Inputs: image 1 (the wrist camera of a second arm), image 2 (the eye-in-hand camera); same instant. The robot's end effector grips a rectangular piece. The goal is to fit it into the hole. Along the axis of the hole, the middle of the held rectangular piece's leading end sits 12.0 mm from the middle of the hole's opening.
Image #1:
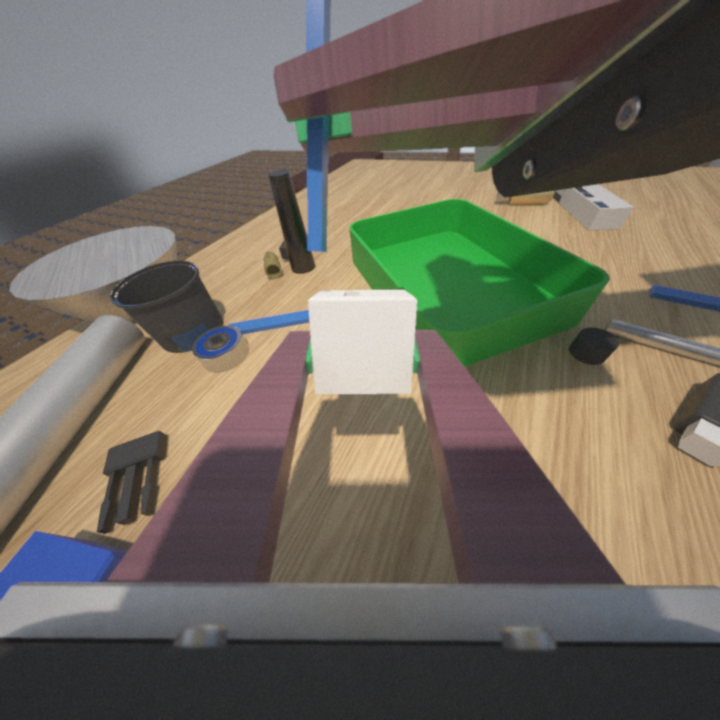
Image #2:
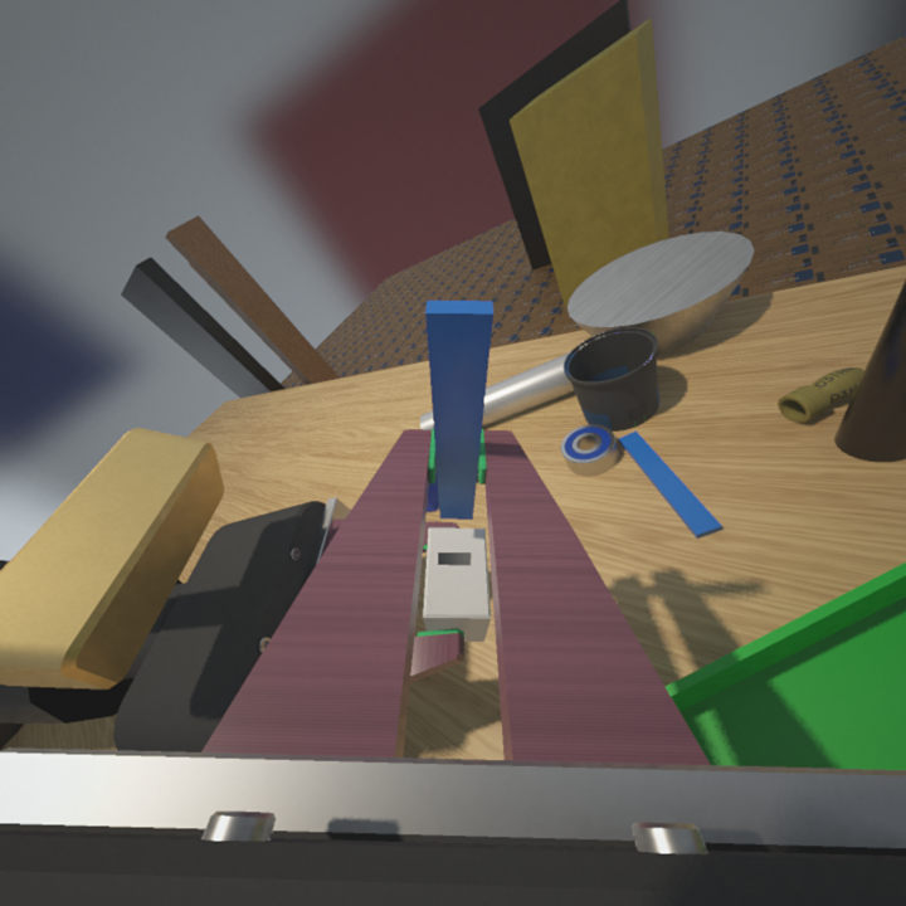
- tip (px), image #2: [456, 513]
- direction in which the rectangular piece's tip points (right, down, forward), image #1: [-0.06, 0.93, 0.35]
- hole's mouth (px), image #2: [454, 558]
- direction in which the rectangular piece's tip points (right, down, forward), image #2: [0.00, 0.61, 0.79]
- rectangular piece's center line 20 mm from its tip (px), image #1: [318, 171]

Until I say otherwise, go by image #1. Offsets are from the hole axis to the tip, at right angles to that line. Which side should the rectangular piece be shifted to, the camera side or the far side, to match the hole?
The camera side, 1 mm.
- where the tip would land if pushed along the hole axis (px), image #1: [320, 293]
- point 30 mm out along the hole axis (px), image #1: [350, 178]
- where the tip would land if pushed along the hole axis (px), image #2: [456, 532]
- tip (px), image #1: [317, 251]
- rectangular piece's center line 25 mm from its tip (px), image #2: [457, 470]

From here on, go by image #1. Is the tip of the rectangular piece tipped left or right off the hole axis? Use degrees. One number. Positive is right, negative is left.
-4
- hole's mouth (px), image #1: [352, 293]

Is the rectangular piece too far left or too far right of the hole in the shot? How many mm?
Left, 10 mm

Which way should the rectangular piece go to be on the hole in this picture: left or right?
right

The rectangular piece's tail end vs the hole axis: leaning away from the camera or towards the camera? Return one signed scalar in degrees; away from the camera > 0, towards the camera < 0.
0

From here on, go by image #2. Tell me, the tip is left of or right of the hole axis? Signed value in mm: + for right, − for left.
0
